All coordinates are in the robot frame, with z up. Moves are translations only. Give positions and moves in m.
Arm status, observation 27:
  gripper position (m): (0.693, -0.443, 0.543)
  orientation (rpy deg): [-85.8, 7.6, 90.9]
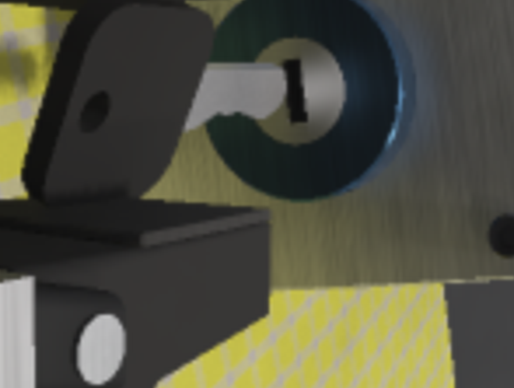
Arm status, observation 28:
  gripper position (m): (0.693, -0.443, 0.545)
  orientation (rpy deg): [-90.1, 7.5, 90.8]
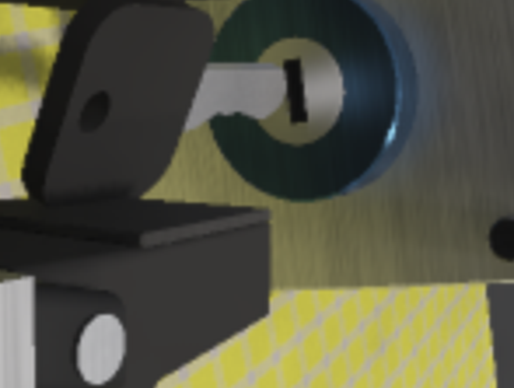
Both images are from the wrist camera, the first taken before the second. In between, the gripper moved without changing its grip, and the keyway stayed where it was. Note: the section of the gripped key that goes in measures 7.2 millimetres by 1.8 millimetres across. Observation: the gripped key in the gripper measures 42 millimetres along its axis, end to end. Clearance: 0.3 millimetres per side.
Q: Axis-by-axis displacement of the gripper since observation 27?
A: (0.000, 0.000, 0.002)
